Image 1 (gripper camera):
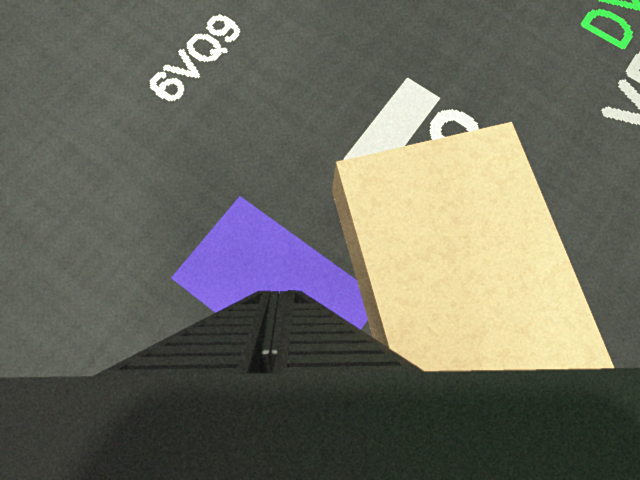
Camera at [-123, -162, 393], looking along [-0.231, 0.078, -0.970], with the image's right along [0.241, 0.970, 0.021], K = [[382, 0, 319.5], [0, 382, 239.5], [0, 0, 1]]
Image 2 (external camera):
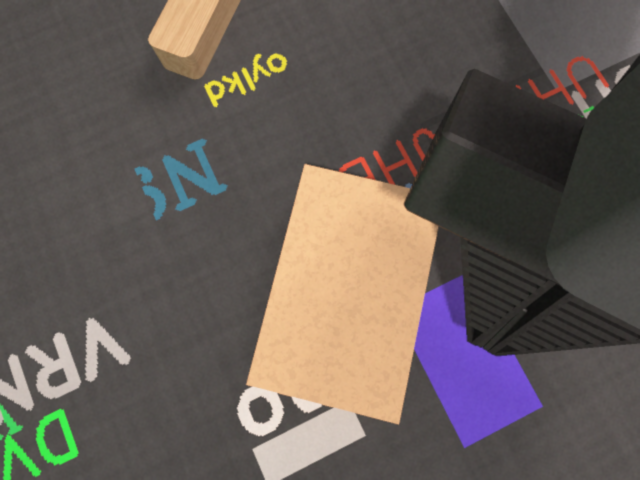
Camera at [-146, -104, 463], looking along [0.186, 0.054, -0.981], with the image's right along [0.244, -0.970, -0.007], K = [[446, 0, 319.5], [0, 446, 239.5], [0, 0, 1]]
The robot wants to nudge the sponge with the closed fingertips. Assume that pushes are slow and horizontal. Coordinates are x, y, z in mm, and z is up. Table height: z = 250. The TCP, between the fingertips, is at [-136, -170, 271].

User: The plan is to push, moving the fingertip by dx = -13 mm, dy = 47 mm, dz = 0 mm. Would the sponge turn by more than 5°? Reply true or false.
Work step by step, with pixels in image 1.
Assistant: The push goes from [279, 301] to [408, 228].
In image 1, it goes mostly right.
The center of mass is at [457, 284]. Projected to the push's height, it's at [466, 281].
The push's line passes above the center of mass.
Pushing right, above the center of mass, turns it clockwise.
Answer: true

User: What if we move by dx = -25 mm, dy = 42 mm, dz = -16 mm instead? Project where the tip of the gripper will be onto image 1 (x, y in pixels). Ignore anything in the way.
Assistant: [377, 214]

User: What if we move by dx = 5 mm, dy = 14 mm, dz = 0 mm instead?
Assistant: [326, 306]

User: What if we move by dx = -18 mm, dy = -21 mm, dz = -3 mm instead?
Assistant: [205, 263]

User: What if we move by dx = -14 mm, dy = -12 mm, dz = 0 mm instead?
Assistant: [233, 266]
